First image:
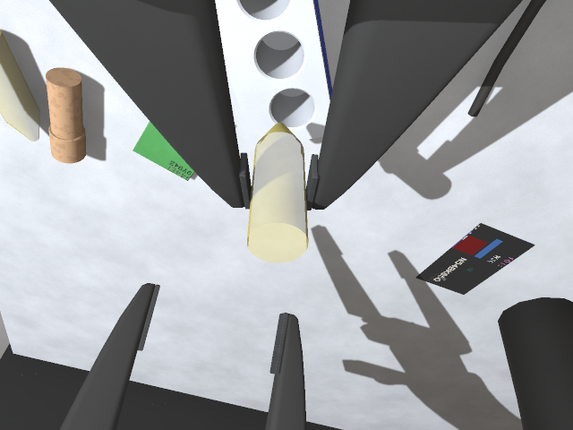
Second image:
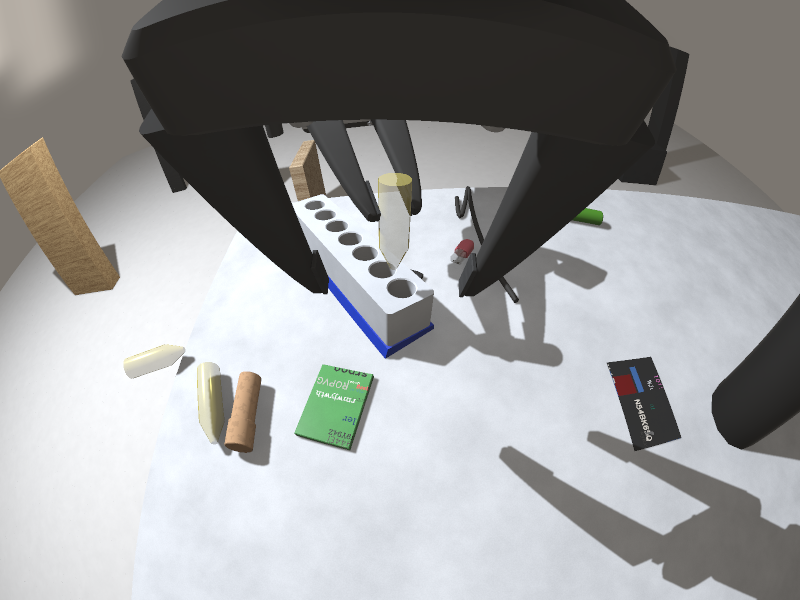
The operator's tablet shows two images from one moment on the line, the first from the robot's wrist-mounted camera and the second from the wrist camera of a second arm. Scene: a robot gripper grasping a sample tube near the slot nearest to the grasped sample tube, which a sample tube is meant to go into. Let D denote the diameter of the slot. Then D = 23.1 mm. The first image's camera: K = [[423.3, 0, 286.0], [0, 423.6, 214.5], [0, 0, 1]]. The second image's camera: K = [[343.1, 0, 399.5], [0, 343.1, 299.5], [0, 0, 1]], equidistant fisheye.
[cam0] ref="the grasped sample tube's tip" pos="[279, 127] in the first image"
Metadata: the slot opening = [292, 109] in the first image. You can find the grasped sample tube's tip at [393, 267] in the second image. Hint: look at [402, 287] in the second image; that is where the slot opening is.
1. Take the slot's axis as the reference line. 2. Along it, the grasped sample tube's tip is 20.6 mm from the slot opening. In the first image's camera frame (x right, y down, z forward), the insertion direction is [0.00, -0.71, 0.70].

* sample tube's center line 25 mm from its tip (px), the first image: [279, 159]
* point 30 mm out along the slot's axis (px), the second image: [403, 258]
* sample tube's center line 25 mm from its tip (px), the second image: [394, 241]
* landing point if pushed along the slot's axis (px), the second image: [393, 287]
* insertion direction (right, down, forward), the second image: [-0.02, 0.72, 0.69]
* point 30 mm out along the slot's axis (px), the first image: [293, 143]

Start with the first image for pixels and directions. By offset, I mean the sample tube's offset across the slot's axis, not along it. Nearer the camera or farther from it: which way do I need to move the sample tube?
Farther from it.

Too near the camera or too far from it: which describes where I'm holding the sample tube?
Too near the camera.
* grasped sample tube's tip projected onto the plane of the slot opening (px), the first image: [280, 104]

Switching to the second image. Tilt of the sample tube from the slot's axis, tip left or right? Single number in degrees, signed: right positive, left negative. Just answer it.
0
